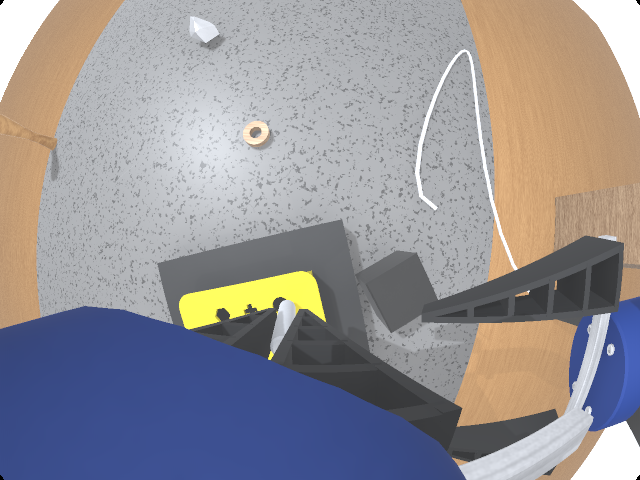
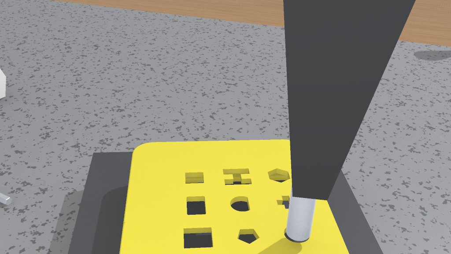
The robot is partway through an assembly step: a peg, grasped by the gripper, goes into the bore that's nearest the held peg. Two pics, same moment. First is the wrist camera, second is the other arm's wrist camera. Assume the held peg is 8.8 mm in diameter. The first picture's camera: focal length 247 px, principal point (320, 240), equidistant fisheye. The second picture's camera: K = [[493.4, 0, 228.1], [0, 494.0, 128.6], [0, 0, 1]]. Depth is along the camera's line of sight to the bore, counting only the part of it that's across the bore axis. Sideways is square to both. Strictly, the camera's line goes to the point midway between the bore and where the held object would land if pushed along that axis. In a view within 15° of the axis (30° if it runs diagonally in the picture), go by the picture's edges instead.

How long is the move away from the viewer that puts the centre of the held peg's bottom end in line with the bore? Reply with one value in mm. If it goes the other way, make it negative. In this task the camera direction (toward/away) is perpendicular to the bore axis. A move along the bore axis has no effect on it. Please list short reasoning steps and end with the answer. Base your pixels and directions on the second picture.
The second picture: leading end at (298, 233), bore at (296, 233)
The first picture: leading end at (287, 307), bore at (280, 305)
Let g be the gap along the axis, d the offset away from the second picture's camera, and s the offset to the right in the second picture
s ≈ 0.4 mm
In the second picture it looks 0.0 mm out along the axis: 0.75 g + 0.66 d = 0.0
In the first picture it looks 3.7 mm across the axis (right is positive): -0.92 d - 0.39 s = 3.7
Solving: g = 3.7 mm, d = -4.2 mm
=> 4.2
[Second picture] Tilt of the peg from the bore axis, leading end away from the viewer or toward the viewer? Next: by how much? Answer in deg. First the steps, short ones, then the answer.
If it were straight, the peg would be seen about 48° from end-on
It's seen about 44° from end-on
Its tail end leans 48 - 44 = 4° toward the viewer, so its leading end points away from the viewer
=> 4° away
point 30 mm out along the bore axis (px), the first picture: (271, 322)
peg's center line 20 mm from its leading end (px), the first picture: (286, 318)
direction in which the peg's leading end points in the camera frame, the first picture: [-0.10, -0.01, 1.00]
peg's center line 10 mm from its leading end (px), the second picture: (300, 213)
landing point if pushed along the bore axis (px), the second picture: (296, 241)
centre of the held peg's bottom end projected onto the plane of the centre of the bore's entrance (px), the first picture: (288, 305)
